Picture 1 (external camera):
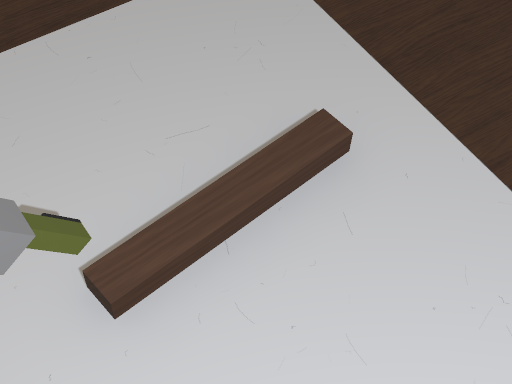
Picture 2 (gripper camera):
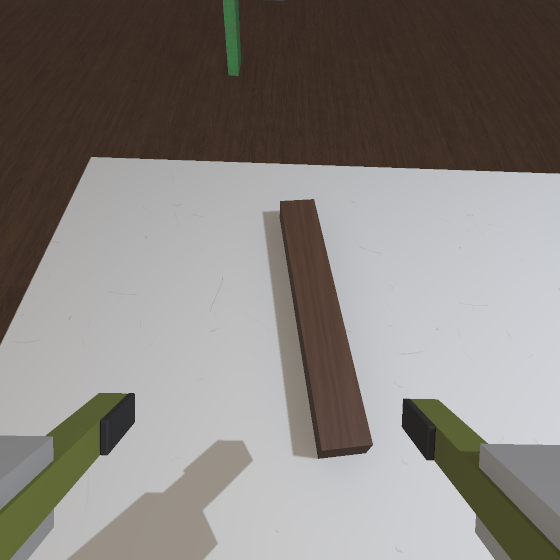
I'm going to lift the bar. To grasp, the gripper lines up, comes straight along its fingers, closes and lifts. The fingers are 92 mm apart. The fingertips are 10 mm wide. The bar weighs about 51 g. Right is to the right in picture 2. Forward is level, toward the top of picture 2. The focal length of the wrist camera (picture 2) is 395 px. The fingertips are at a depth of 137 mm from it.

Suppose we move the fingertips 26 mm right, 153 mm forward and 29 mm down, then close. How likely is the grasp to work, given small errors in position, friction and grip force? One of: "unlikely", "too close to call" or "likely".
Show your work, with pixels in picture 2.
Open fingertips: [240, 181] and [385, 185]
Their height above the table: 60 mm
Way in: clear.
Between the pads: nothing. They close 50 mm short of it.
Answer: unlikely
